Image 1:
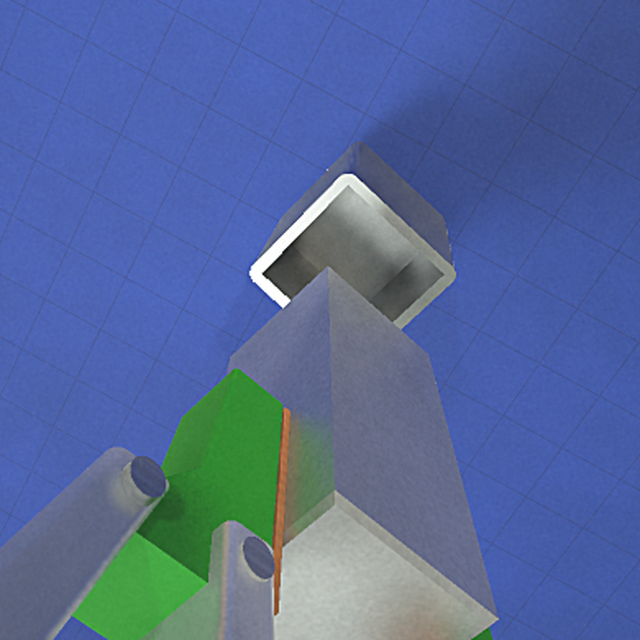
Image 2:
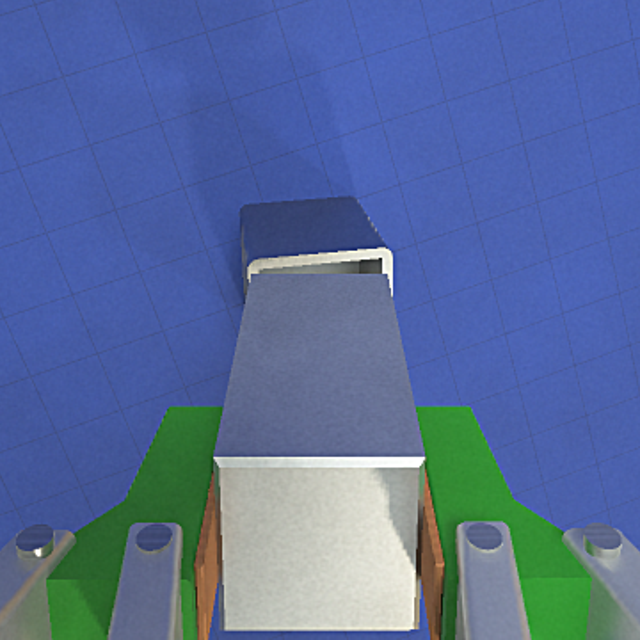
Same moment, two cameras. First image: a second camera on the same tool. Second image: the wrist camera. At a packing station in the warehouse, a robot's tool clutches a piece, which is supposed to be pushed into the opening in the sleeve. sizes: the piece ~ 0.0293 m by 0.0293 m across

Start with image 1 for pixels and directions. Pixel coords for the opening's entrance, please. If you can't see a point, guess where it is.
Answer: (351, 274)

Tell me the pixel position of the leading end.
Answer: (329, 353)

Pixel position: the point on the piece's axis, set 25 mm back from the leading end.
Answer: (331, 433)

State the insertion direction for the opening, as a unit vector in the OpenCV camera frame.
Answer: [0.12, -0.21, 0.97]

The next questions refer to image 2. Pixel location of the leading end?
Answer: (319, 333)

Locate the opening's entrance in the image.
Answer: (323, 320)

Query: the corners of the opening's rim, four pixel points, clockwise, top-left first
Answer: (258, 269), (382, 257), (383, 368), (264, 382)

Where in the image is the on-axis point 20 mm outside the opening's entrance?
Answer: (336, 362)

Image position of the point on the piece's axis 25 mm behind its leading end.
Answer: (319, 399)

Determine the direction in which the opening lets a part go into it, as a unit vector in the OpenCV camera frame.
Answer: [-0.16, -0.22, 0.96]

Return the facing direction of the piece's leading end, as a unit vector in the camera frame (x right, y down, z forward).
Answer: [-0.01, -0.24, 0.97]

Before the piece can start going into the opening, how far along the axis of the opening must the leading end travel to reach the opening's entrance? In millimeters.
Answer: 22.2 mm

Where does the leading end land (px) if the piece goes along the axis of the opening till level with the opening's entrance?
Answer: (305, 289)

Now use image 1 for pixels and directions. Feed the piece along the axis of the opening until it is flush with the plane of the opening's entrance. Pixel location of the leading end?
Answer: (338, 309)

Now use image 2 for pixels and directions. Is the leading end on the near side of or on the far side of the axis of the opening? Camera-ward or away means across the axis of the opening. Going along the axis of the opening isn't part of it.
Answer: Near side

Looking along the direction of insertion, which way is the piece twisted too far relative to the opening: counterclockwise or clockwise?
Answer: clockwise

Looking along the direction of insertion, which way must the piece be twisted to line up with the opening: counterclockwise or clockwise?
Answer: counterclockwise

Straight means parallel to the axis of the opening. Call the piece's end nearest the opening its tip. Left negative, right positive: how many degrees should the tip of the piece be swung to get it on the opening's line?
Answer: -9°

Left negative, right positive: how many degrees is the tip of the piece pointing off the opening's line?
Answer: 9°

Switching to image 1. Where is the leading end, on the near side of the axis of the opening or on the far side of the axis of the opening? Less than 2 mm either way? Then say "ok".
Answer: Far side
